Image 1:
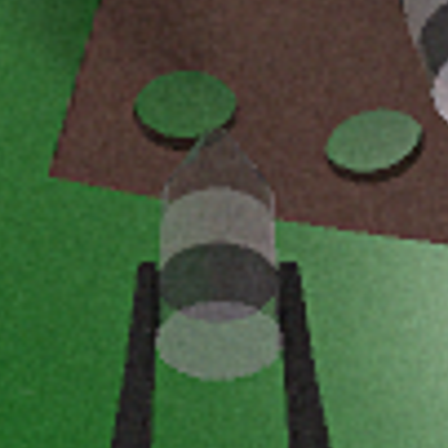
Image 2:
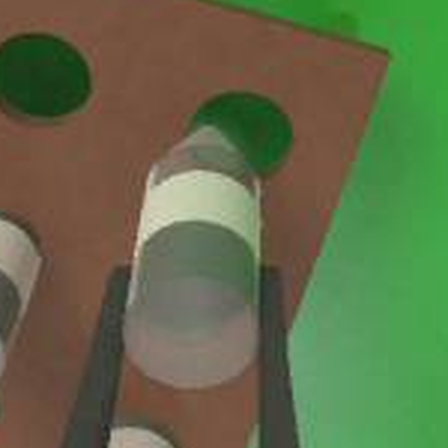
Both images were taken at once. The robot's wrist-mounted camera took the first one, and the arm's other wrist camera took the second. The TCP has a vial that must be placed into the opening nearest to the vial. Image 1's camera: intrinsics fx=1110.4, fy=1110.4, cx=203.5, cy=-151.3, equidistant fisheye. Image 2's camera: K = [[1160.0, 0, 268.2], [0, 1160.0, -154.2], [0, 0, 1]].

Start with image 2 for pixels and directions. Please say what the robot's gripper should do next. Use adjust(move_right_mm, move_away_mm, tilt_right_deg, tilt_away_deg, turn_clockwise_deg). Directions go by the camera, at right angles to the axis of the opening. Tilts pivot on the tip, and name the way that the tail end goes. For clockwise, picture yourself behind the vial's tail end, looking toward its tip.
adjust(5.0, 1.7, -2, -1, 0)
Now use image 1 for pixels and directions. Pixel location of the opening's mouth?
(185, 112)
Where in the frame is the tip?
(216, 136)
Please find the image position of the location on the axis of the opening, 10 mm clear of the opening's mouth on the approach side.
(187, 153)
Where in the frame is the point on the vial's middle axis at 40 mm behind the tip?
(218, 325)
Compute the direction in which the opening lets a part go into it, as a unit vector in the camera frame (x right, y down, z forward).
[-0.04, -0.44, 0.89]
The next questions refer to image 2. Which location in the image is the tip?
(208, 136)
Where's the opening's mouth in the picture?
(240, 138)
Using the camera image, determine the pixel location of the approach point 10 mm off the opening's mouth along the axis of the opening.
(236, 174)
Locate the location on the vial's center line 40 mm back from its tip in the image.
(192, 316)
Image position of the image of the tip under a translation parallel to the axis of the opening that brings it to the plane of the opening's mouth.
(210, 124)
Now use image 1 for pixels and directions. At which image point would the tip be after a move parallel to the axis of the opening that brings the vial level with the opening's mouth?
(215, 122)
